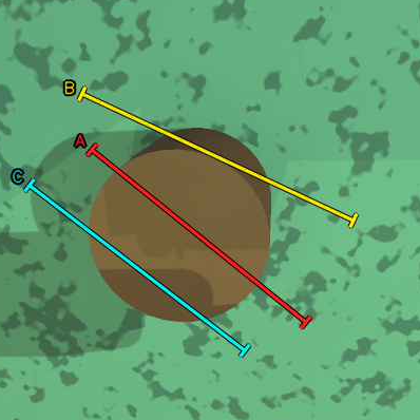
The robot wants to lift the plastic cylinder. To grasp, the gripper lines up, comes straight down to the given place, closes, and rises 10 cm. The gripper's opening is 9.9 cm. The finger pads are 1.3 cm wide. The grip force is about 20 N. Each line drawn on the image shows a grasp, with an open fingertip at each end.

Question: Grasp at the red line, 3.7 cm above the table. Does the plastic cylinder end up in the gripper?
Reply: Yes.
